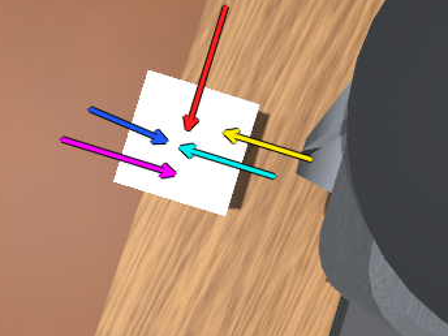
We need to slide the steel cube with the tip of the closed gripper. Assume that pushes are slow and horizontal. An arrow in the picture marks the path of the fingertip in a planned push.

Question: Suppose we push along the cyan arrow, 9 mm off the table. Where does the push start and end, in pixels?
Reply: From (273, 176) to (182, 148)

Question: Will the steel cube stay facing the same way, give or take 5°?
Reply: Yes
